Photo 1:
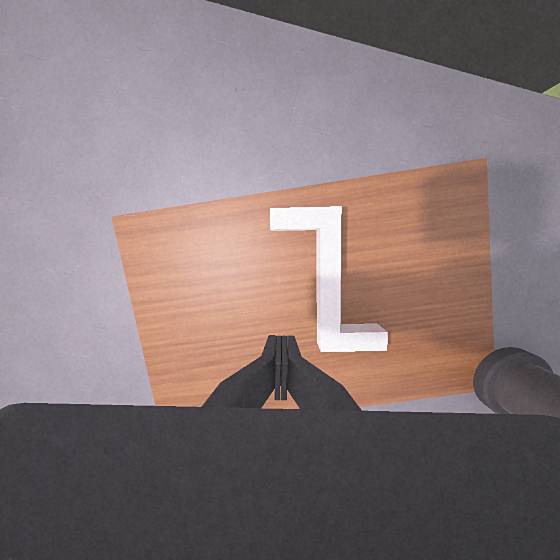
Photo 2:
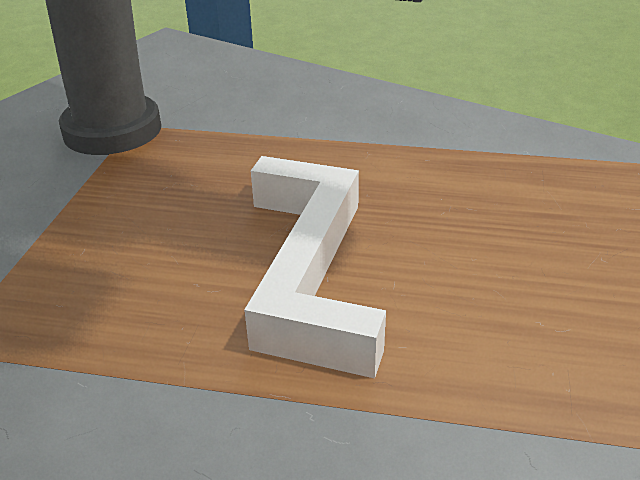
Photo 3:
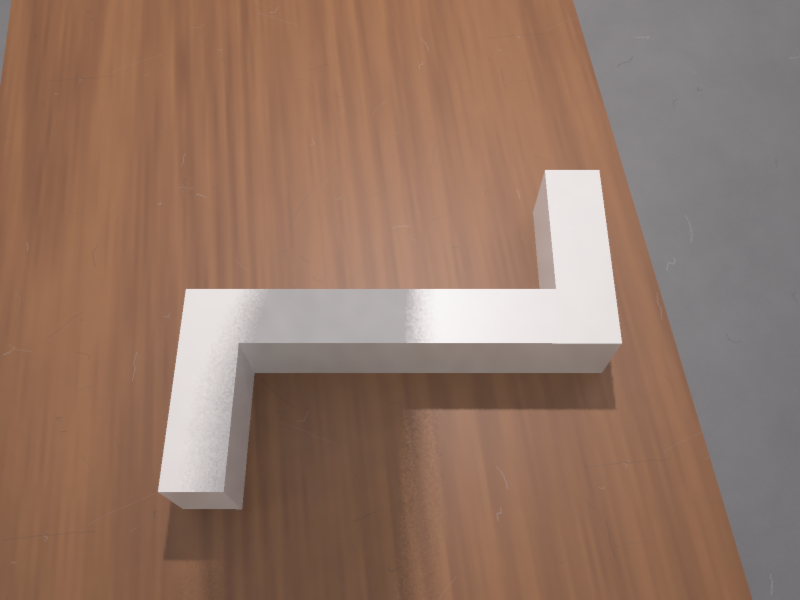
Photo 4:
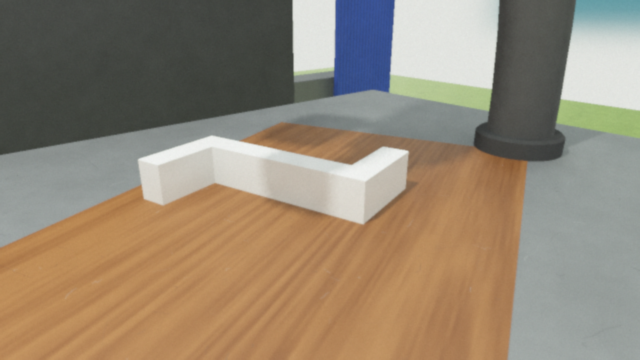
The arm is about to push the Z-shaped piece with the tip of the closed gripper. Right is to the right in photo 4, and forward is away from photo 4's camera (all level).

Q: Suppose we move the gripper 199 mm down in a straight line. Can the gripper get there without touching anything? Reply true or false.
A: false
